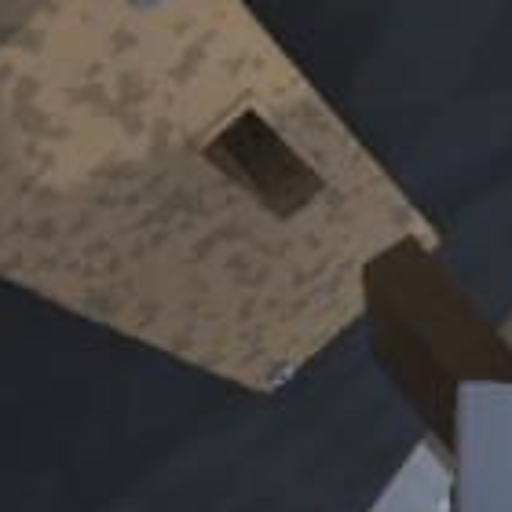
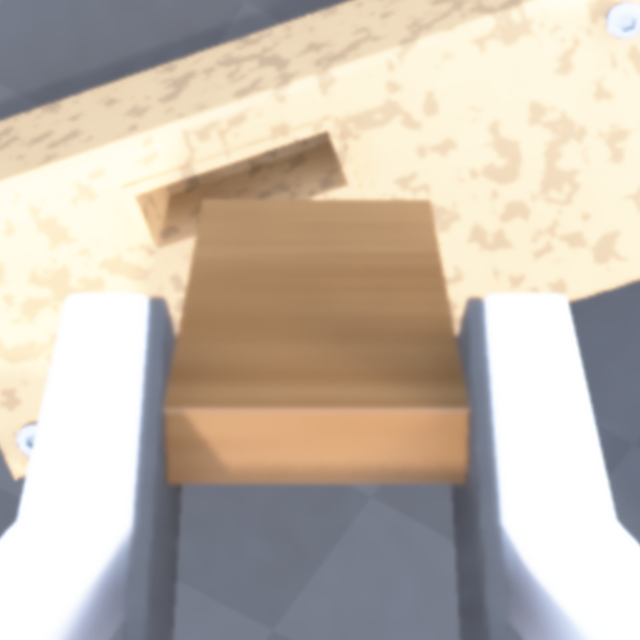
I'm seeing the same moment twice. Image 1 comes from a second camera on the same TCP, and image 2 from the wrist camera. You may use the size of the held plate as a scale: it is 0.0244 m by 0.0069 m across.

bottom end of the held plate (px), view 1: (388, 298)
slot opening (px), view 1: (268, 169)
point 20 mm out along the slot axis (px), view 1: (365, 291)
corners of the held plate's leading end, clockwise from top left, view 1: (360, 265), (410, 232), (412, 326), (369, 355)
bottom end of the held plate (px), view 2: (316, 228)
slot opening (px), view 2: (241, 190)
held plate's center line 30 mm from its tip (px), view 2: (316, 384)
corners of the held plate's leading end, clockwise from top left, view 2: (202, 198), (430, 198), (429, 257), (204, 257)
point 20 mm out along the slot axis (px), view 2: (231, 269)
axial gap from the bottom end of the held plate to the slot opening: 18.4 mm
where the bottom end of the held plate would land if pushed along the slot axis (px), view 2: (316, 159)
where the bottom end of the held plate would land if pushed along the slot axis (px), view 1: (303, 193)

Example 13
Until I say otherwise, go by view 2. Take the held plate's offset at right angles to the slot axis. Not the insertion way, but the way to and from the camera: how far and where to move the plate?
4.7 mm farther from the camera

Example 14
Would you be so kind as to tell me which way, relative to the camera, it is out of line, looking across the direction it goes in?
Toward the camera

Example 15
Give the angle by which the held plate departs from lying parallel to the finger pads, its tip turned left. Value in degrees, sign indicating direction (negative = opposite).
0

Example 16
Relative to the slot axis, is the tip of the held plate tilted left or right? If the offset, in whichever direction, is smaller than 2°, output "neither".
neither

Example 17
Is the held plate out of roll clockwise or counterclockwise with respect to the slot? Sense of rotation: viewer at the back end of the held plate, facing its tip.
clockwise

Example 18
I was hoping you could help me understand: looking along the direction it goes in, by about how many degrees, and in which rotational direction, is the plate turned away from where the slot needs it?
20° clockwise
